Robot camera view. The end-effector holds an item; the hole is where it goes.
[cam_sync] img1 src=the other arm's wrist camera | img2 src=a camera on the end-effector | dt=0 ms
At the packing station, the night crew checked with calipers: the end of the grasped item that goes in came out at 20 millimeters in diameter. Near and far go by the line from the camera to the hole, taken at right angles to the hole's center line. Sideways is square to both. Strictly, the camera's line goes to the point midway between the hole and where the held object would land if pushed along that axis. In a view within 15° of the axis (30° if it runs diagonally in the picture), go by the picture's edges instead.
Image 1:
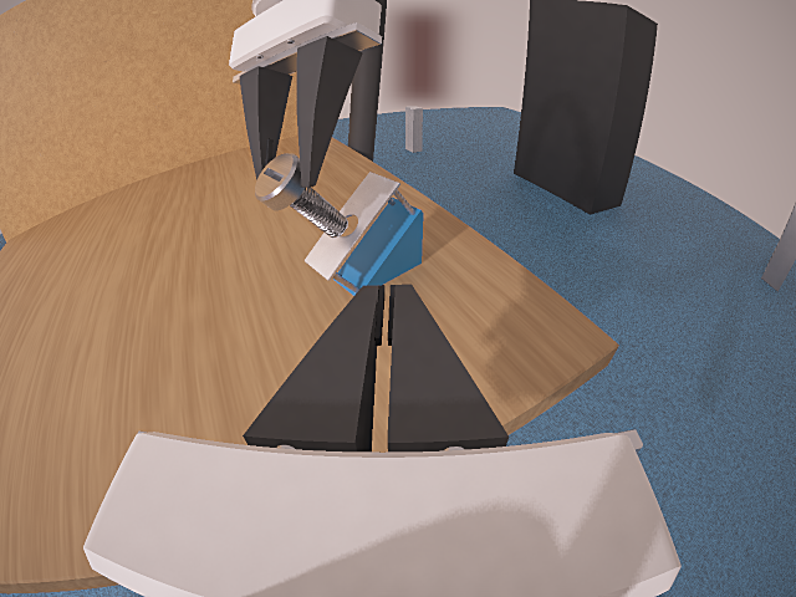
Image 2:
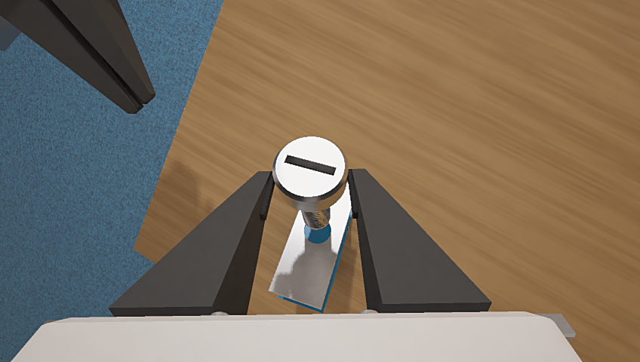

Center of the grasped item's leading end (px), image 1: (338,227)
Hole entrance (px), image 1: (347,225)
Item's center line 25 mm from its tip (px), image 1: (318,211)
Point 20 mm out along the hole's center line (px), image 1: (332,212)
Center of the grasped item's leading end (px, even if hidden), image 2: (316,217)
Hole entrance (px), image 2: (317,230)
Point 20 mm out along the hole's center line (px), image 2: (316,220)
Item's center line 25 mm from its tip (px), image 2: (315,203)
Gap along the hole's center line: 8.4 mm
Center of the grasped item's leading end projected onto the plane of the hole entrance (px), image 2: (317,221)
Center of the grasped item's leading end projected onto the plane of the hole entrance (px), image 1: (344,232)
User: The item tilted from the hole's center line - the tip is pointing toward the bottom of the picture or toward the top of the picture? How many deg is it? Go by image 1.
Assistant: 0 degrees
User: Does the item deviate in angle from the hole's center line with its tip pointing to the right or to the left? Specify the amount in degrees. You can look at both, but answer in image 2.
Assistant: 0 degrees
